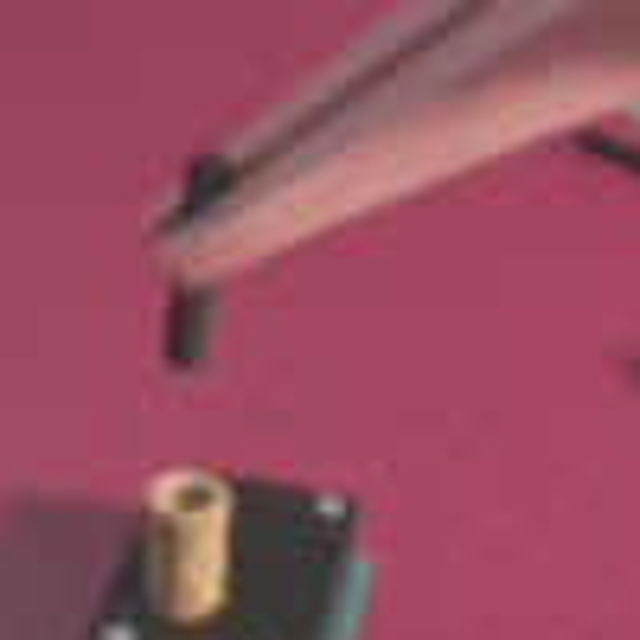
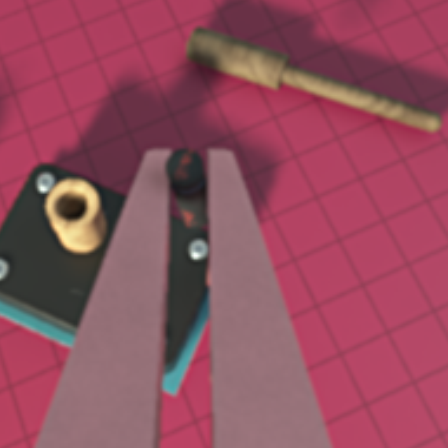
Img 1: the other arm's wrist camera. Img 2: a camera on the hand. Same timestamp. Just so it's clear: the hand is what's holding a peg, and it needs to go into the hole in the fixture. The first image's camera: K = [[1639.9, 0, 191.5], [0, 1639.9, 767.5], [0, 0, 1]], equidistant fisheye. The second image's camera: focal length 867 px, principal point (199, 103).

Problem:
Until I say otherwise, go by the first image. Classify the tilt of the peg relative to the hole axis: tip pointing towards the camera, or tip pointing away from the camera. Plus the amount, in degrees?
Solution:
away, 3 deg

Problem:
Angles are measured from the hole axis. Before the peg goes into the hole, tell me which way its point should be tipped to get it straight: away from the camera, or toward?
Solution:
Toward

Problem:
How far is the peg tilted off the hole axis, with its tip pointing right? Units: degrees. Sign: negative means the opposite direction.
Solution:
-5

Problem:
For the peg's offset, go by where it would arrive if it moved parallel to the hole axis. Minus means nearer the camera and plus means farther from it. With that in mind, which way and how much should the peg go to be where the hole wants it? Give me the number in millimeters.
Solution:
-29.2 mm

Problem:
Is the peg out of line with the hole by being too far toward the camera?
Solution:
No

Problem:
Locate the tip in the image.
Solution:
(182, 362)

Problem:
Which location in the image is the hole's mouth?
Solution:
(187, 493)

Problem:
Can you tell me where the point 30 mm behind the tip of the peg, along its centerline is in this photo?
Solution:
(204, 205)

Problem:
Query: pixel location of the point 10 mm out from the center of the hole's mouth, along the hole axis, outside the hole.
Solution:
(189, 439)

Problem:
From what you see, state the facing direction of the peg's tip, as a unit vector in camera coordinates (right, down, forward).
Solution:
[-0.11, 0.65, 0.75]

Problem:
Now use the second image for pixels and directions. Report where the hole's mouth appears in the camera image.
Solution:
(72, 204)

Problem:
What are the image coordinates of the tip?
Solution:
(197, 213)

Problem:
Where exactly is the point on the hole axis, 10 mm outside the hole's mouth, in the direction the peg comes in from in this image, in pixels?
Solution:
(66, 190)

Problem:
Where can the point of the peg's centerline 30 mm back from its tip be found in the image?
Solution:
(187, 177)

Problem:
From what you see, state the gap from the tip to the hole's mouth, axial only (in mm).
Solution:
5.2 mm

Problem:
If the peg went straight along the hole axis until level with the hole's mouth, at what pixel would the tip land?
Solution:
(197, 219)

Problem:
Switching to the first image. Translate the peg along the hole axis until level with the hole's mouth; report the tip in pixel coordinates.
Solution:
(182, 388)

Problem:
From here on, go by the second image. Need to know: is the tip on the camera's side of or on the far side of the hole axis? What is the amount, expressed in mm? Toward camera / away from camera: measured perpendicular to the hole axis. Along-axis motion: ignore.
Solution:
camera's side, 10.7 mm
